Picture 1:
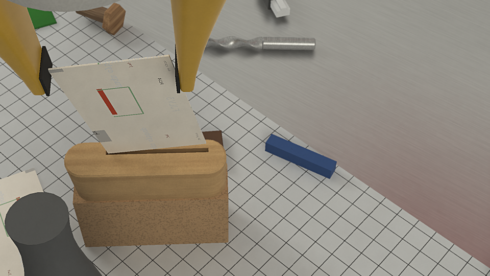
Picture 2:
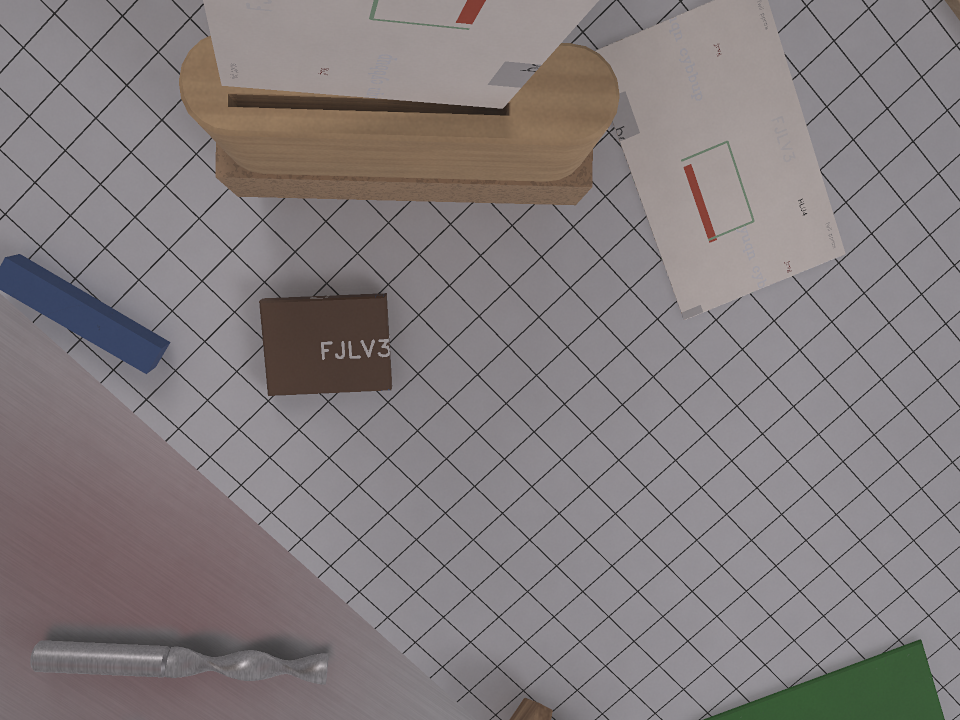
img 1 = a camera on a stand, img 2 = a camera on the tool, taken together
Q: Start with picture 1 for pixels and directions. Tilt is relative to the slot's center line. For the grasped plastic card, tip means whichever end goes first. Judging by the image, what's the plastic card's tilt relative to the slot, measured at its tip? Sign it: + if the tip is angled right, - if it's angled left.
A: 9.3°

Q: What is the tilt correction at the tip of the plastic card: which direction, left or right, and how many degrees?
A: Left, 9.3°

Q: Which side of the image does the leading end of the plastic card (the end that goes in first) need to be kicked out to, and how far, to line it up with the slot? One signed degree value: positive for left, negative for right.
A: 9.3°
